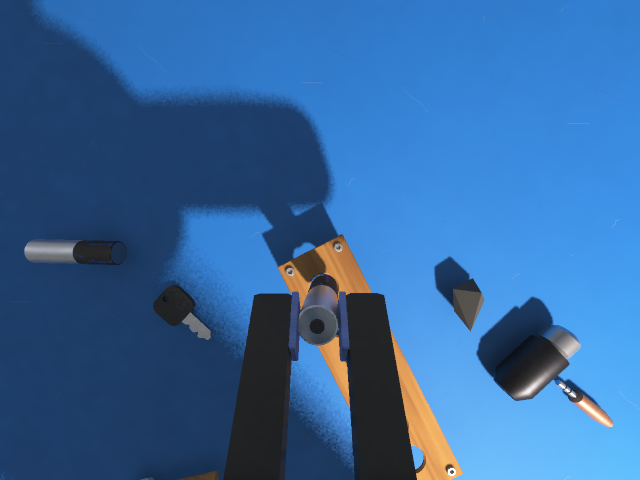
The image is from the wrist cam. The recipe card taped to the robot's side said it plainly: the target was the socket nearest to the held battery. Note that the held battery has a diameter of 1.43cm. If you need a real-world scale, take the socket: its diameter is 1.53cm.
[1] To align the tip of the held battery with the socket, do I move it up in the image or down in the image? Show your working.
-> Leading end at (324, 288), socket at (323, 287)
Gap along the axis ≈ 8.2 mm
Pushed straight in, it lands at (323, 285)
Its miss has a component of 2.2 px up in the image
Scale that way ≈ 1.81 px/mm
Offset = 2.2 / 1.81 = 1.2 mm
Answer: down
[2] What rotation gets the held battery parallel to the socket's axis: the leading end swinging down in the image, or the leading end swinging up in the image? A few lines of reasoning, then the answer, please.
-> Leading end at (324, 288)
50 mm back along its center line: (317, 325)
If it were straight, that would be at (327, 316)
The difference has a component of 9.7 px down in the image
At about 2.93 px/mm, that's 9.7 / 2.93 = 3.3 mm
Its back end leans asin(3.3 / 50) = 4° that way, so its leading end points up in the image
Answer: down
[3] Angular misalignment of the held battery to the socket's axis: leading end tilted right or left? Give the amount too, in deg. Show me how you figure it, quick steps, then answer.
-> Leading end at (324, 288)
50 mm back along its center line: (317, 325)
If it were straight, that would be at (327, 316)
The difference has a component of 9.8 px left
At about 2.96 px/mm, that's 9.8 / 2.96 = 3.3 mm
Its back end leans asin(3.3 / 50) = 4° that way, so its leading end points right
Answer: right, 4 deg
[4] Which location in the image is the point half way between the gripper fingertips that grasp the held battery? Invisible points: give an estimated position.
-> (318, 299)
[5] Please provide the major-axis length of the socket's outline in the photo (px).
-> 28 px
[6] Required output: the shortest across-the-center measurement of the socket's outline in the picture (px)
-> 27 px
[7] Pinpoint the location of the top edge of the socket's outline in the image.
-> (323, 274)
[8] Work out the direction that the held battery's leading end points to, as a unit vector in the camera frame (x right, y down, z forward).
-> [0.08, -0.09, 0.99]
